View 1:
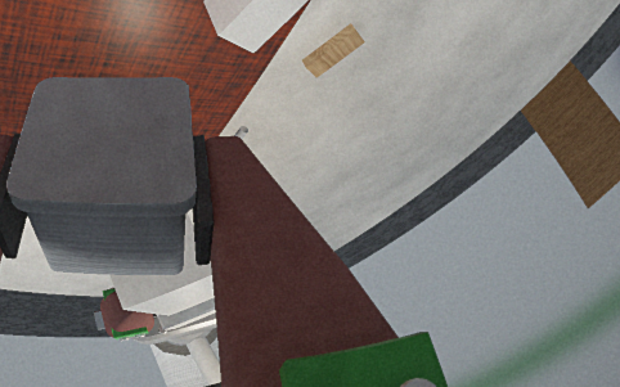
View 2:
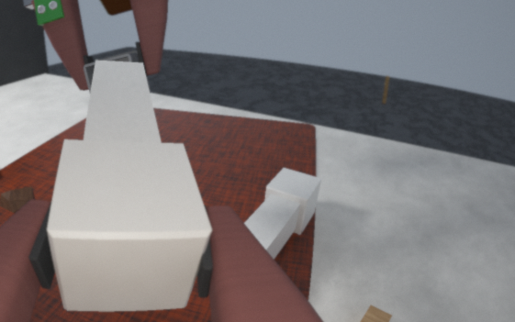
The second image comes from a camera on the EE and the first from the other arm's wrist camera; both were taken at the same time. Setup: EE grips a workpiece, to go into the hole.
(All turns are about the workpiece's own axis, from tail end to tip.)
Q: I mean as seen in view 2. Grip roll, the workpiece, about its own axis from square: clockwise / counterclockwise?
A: Clockwise
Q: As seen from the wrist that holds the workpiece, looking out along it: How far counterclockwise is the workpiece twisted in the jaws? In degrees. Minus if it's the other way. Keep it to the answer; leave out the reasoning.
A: -7
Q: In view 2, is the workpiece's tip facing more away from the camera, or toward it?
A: Away
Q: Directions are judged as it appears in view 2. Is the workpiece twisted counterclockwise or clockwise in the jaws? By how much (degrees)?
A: Clockwise, 7 deg
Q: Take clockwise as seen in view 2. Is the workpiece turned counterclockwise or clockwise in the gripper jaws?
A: Clockwise
